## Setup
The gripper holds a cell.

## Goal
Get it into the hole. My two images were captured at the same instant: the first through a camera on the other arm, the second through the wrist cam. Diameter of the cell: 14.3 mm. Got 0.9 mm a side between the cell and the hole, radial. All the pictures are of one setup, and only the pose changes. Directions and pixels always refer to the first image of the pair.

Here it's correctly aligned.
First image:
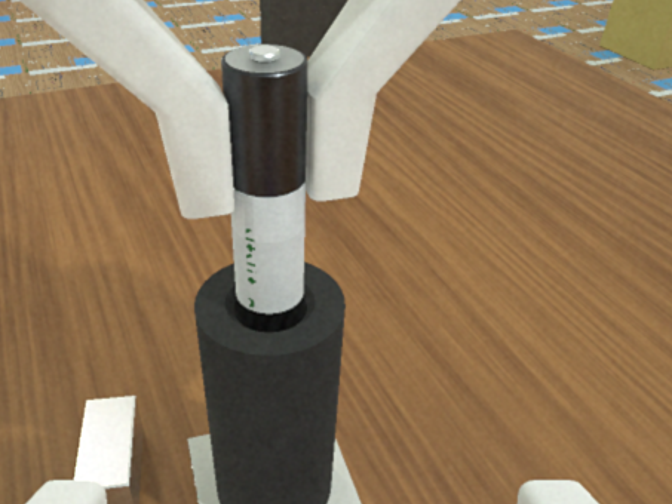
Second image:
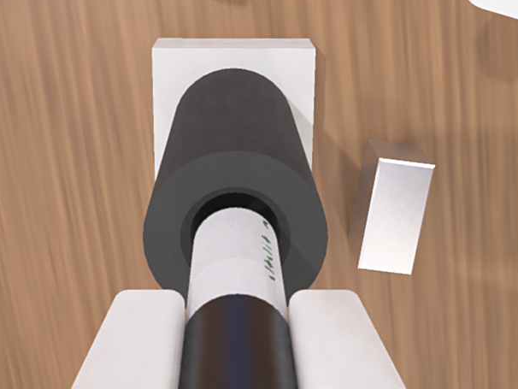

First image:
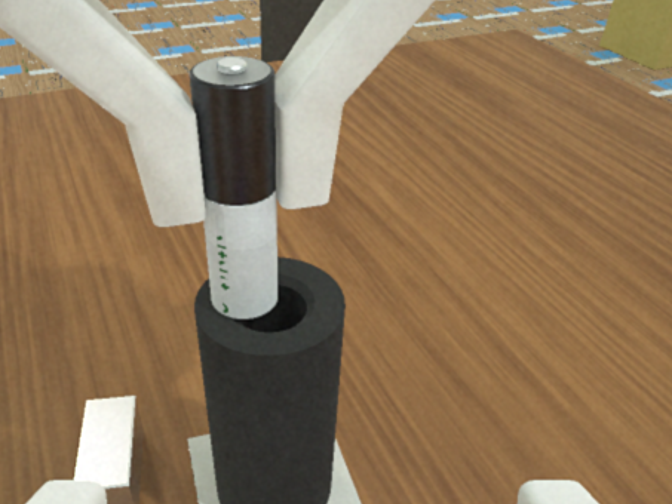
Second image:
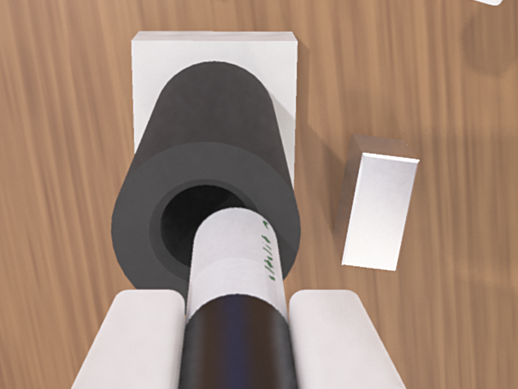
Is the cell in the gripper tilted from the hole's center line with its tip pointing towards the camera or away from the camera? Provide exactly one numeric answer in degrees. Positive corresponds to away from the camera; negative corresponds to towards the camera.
0
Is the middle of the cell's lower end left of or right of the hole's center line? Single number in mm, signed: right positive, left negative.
-5.4
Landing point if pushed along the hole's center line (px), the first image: [244, 298]
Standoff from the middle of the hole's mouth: 0.1 mm

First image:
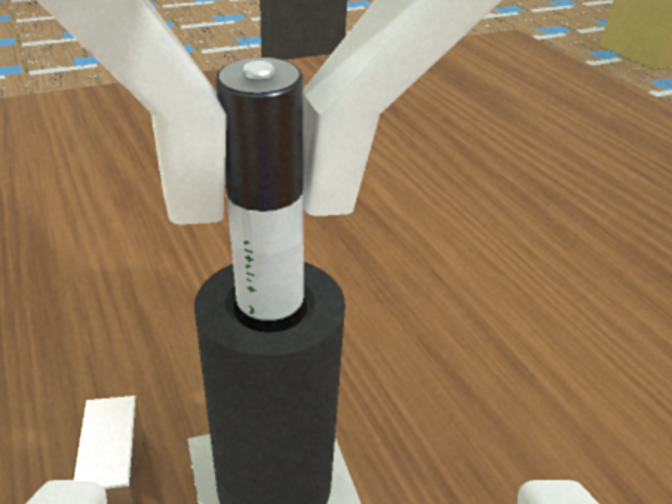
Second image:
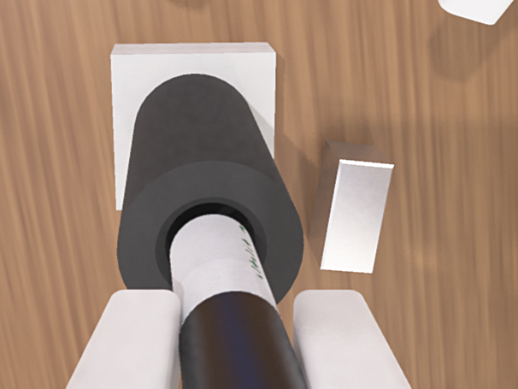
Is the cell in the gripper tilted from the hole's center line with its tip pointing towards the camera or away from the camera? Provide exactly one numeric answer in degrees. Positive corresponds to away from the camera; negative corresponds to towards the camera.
+3
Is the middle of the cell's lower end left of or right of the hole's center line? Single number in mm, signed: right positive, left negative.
0.0
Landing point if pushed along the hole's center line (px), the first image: [270, 301]
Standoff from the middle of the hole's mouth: 1.1 mm

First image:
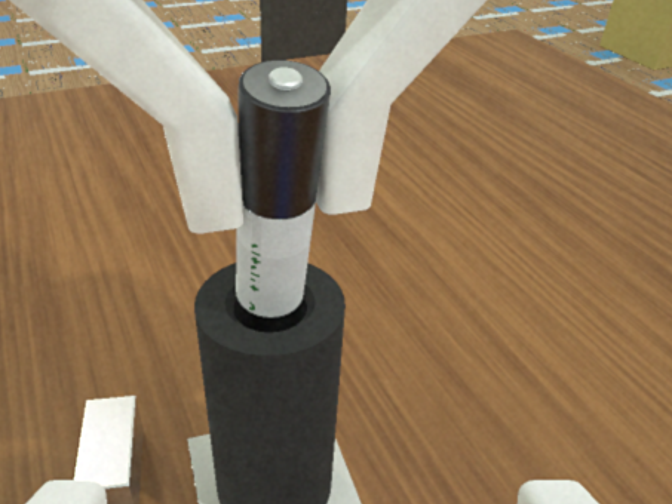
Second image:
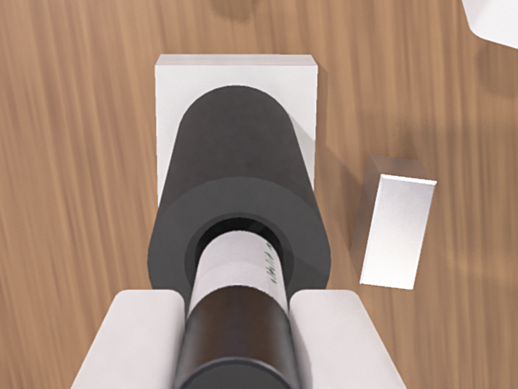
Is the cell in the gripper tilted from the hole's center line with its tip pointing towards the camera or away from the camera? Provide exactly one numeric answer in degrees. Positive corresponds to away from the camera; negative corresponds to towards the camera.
+10
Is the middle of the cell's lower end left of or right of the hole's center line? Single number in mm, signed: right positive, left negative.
0.0
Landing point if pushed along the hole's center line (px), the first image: [269, 301]
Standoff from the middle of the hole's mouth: 2.8 mm

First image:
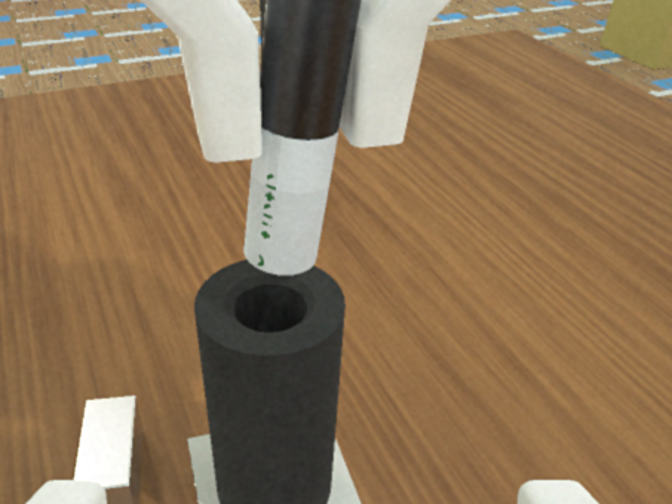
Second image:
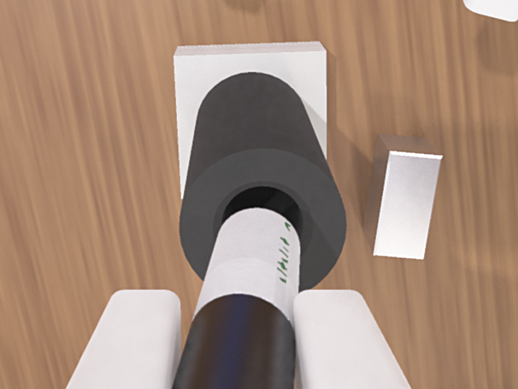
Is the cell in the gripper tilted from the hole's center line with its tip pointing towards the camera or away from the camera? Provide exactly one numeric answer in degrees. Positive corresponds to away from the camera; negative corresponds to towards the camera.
-1
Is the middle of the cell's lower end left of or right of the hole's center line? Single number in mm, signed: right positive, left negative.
+2.2
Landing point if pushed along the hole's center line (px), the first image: [280, 311]
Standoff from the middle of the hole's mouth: 15.0 mm

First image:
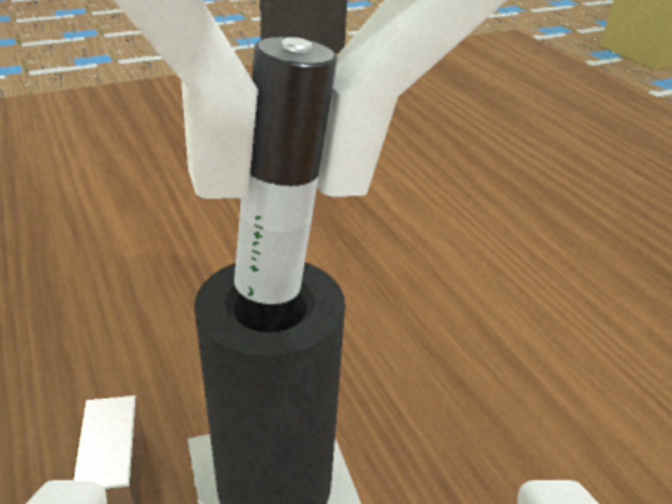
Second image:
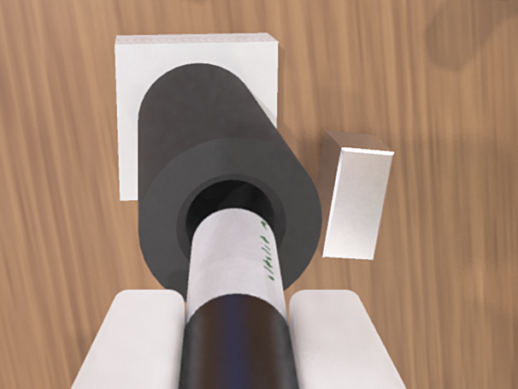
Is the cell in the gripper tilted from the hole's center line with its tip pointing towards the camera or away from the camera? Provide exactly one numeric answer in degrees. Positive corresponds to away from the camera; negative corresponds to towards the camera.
-2
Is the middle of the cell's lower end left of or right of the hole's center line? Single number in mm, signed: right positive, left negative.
-0.5
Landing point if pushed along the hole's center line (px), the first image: [267, 294]
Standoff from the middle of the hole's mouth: 2.9 mm
